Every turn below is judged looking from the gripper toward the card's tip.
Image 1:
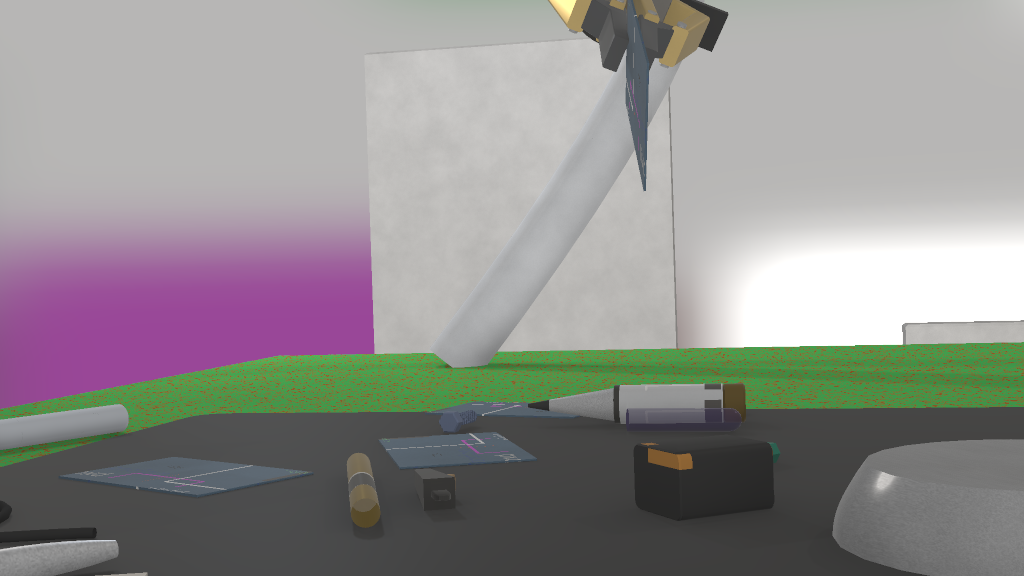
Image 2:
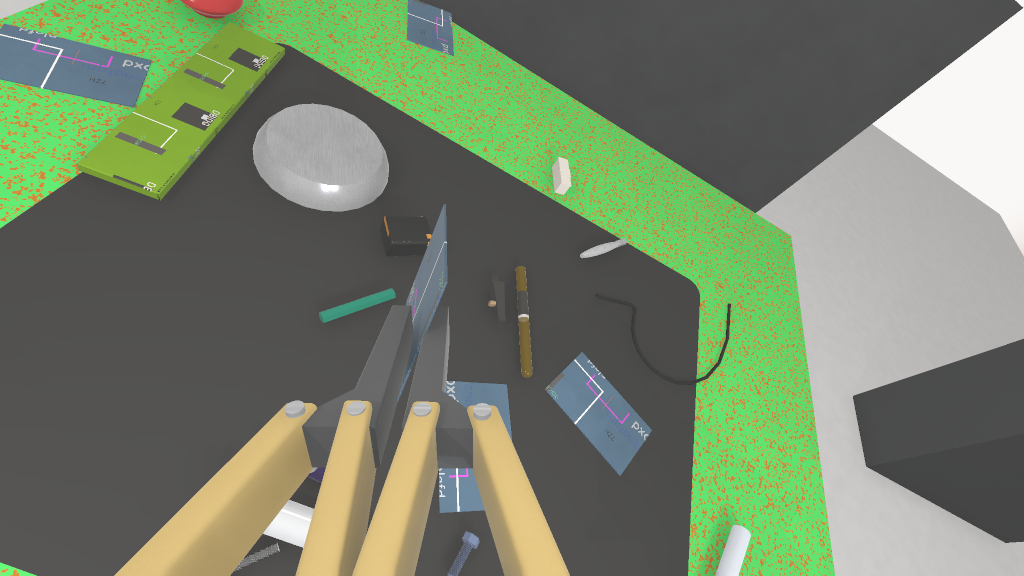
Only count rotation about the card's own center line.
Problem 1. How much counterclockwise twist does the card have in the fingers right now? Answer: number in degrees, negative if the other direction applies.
-22
